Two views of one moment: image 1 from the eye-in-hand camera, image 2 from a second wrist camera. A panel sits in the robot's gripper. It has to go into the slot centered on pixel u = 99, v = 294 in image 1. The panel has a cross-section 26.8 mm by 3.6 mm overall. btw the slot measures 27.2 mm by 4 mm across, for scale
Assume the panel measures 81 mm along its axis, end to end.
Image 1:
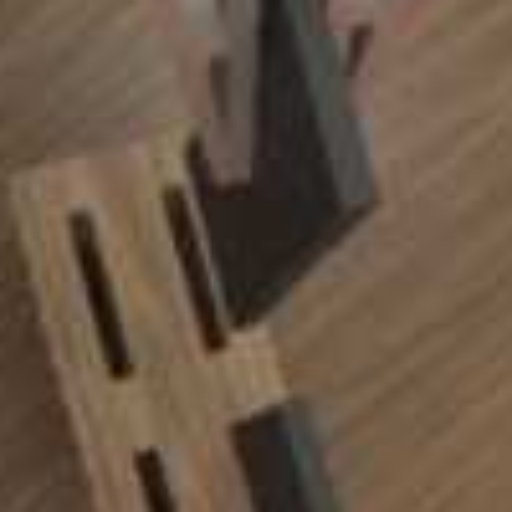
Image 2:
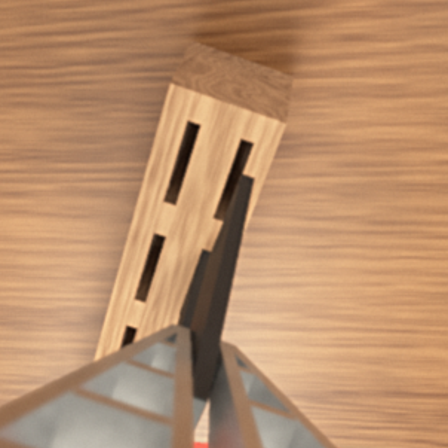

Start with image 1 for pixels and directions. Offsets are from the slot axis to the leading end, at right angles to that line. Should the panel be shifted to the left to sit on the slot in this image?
Yes

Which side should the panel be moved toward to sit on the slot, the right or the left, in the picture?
left

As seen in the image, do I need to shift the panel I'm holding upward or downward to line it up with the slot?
downward

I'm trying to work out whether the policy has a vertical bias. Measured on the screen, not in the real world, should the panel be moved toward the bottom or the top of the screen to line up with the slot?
Bottom
